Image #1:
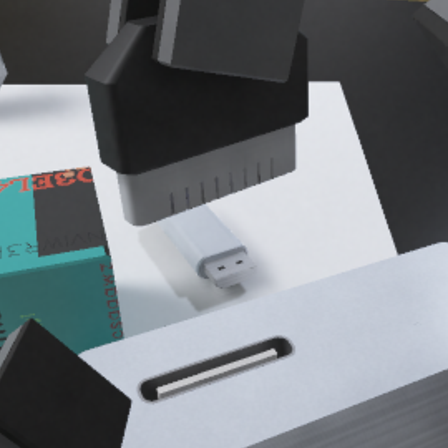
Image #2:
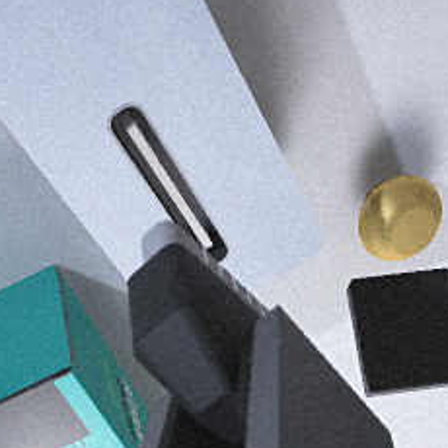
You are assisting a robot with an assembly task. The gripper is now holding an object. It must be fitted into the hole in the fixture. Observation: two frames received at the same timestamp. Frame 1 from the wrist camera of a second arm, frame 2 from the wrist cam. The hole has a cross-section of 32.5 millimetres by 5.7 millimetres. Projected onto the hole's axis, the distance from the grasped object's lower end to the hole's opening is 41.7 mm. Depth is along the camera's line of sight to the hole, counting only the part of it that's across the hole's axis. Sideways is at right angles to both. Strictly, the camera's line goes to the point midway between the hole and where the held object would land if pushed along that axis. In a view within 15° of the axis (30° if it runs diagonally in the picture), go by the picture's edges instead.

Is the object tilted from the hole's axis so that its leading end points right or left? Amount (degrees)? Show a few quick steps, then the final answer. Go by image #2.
Leading end at (236, 306)
10 mm back along its center line: (249, 351)
If it were straight, that would be at (257, 346)
The difference has a component of 9.1 px left
At about 8.06 px/mm, that's 9.1 / 8.06 = 1.1 mm
Its rear end leans asin(1.1 / 10) = 6° that way, so its leading end points right
Answer: 6° right
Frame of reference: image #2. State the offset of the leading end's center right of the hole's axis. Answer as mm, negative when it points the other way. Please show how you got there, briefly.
Leading end at (236, 306), hole at (173, 192)
Gap along the axis ≈ 41.7 mm
Pushed straight in, it lands at (176, 188)
Its miss has a component of 4.7 px right
Scale that way ≈ 5.72 px/mm
Offset = 4.7 / 5.72 = 0.8 mm
Answer: 0.8
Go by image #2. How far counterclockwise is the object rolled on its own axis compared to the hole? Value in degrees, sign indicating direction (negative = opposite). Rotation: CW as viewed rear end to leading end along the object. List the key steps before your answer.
Across its leading end, its midline runs from (221, 319) to (252, 293)
Matched to the hole, that would run from (218, 316) to (254, 296)
So it's rolled about 12° counterclockwise
Answer: 12
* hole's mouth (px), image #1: (218, 367)
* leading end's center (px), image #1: (215, 192)
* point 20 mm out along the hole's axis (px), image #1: (215, 291)
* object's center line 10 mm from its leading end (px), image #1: (210, 134)
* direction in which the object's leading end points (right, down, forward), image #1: [0.05, 0.86, 0.50]
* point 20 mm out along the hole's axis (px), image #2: (198, 242)
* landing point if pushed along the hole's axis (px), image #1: (222, 369)
